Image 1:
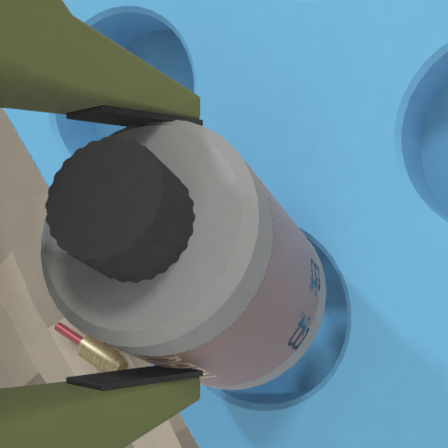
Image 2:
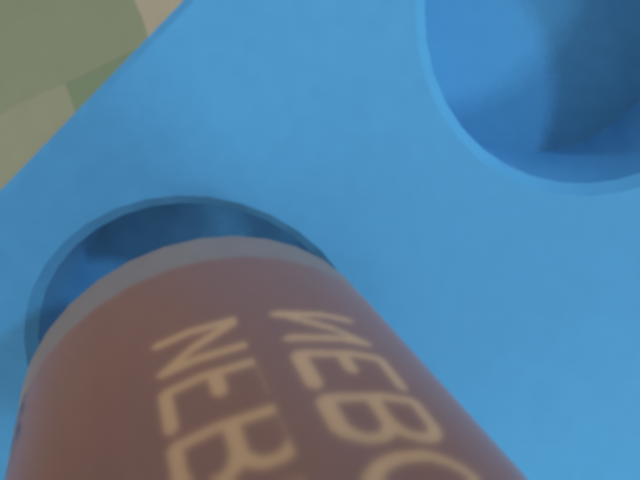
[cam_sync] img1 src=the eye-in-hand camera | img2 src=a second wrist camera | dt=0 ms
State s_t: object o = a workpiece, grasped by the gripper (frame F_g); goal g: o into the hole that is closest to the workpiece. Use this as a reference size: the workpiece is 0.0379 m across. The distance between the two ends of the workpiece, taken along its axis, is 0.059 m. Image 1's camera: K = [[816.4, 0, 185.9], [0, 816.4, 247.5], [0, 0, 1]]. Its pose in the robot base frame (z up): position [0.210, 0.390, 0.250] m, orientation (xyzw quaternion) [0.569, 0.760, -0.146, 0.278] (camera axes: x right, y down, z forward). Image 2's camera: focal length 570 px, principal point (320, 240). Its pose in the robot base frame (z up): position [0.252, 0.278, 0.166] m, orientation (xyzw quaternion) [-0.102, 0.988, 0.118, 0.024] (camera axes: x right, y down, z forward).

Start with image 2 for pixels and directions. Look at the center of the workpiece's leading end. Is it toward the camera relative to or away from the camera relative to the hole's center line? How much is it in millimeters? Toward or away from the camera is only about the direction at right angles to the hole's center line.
2.0 mm toward

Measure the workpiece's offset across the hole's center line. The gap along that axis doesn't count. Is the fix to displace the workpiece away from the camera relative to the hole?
Yes

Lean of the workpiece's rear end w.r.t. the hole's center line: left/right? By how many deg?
18° right

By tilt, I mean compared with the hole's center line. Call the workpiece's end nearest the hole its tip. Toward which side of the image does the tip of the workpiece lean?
Left
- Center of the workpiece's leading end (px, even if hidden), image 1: (237, 299)
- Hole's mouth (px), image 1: (257, 313)
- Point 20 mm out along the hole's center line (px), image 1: (215, 321)
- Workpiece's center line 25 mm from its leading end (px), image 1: (192, 264)
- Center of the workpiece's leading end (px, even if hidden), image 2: (215, 389)
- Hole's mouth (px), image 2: (196, 357)
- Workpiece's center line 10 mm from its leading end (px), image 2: (234, 452)
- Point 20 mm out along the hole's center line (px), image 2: (160, 474)
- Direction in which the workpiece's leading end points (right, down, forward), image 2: [-0.34, -0.37, 0.86]
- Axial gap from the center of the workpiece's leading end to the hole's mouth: 8.5 mm
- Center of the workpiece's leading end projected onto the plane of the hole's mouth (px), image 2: (224, 349)
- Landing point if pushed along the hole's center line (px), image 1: (254, 297)

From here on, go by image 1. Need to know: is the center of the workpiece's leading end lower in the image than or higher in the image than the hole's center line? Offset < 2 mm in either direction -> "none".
Higher

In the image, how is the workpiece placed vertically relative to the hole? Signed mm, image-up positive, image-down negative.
+3.6 mm

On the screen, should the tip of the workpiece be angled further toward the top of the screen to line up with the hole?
Yes

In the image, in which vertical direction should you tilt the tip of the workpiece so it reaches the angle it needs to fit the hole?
Up
